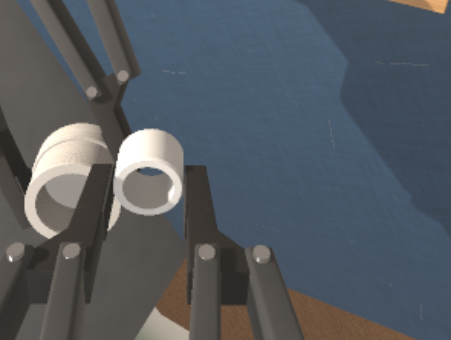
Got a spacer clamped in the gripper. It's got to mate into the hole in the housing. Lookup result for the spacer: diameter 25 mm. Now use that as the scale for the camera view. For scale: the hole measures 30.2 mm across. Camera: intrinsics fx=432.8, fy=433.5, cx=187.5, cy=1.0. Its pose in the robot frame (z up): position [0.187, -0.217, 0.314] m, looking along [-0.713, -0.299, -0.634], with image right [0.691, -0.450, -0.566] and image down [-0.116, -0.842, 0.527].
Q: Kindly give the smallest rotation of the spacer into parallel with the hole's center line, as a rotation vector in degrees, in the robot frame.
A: [-1, 4, 1]
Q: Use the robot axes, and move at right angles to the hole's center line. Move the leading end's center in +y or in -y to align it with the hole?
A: -y
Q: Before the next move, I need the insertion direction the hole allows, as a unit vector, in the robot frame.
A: [-0.71, -0.03, -0.71]
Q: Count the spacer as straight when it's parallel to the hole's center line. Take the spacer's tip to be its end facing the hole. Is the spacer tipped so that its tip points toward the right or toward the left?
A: Its tip points toward the right.
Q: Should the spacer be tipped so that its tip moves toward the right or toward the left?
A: Its tip should move toward the left.
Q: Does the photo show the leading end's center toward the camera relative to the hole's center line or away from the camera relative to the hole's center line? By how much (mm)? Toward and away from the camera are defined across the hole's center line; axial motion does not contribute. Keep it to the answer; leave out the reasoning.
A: 30.2 mm toward
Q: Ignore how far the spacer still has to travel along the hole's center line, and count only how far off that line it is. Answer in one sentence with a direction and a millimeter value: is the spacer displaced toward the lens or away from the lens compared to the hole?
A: It is displaced 30.2 mm toward the lens.
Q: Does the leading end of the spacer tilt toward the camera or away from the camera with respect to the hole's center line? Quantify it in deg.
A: 3.6° toward
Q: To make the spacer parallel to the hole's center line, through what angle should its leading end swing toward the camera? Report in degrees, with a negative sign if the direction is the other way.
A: -3.6
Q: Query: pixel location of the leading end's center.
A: (151, 156)
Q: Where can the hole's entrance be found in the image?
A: (72, 205)
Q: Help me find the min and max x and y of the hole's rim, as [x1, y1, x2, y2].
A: [35, 173, 109, 235]
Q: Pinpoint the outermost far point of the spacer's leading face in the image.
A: (146, 182)
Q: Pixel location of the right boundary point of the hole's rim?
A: (109, 208)
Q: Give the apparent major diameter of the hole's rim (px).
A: 75
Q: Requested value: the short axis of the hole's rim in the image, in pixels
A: 62
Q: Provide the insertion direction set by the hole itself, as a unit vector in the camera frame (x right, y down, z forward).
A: [-0.08, -0.27, 0.96]
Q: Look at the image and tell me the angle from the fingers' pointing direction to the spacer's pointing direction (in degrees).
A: 0.0
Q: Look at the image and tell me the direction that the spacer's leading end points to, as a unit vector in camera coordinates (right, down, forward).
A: [-0.02, -0.32, 0.95]
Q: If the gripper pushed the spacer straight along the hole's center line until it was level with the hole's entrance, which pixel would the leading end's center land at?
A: (151, 147)
